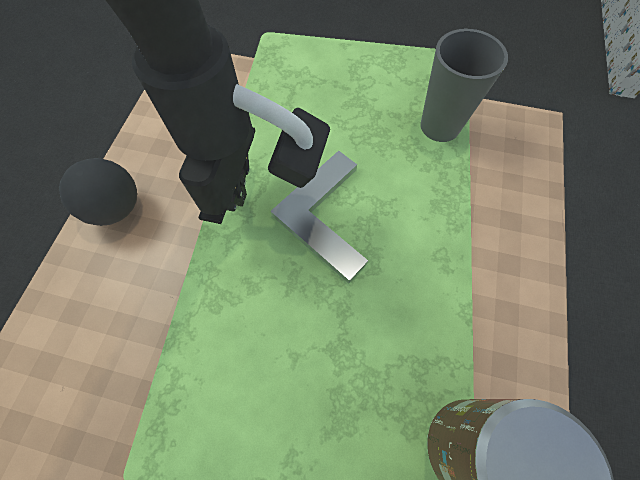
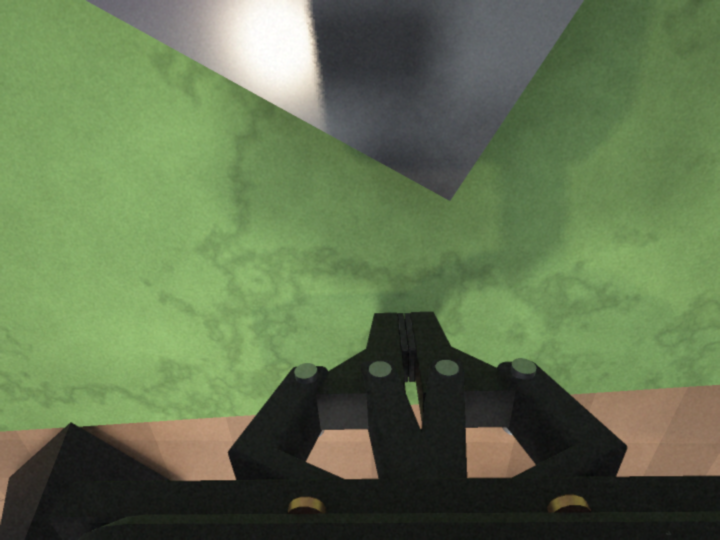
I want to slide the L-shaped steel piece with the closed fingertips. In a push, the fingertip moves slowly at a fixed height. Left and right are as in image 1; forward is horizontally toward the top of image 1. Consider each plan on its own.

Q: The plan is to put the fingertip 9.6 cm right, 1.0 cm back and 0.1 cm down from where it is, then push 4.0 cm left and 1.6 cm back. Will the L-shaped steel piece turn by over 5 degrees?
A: No.

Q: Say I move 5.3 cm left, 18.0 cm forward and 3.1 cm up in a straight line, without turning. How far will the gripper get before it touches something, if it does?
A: About 11.9 cm

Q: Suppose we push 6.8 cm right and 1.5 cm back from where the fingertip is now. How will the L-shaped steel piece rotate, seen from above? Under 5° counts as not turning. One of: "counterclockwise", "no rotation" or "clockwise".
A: counterclockwise

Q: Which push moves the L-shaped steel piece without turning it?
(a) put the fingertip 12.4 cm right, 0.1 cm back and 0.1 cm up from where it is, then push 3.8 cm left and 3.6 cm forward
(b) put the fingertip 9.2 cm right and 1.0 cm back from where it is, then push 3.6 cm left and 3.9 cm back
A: (b)

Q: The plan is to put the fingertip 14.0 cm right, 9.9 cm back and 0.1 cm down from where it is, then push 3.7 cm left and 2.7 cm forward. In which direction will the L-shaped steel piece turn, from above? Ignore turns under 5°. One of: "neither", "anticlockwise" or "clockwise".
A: clockwise

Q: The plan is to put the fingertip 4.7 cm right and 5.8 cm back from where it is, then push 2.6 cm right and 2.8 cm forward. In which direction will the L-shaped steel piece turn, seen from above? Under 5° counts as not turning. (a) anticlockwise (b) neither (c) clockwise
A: b

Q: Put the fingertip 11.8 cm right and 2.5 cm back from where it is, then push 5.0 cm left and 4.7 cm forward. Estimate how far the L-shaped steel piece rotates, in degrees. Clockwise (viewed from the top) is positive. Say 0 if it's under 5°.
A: -25

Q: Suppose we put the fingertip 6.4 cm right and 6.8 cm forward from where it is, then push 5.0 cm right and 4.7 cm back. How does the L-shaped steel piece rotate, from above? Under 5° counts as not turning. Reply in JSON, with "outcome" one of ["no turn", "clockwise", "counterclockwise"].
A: {"outcome": "clockwise"}

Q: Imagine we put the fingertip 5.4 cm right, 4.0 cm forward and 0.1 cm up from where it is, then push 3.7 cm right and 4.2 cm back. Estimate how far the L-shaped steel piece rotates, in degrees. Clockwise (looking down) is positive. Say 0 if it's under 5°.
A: 12

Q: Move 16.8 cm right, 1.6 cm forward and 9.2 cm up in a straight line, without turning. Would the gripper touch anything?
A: No
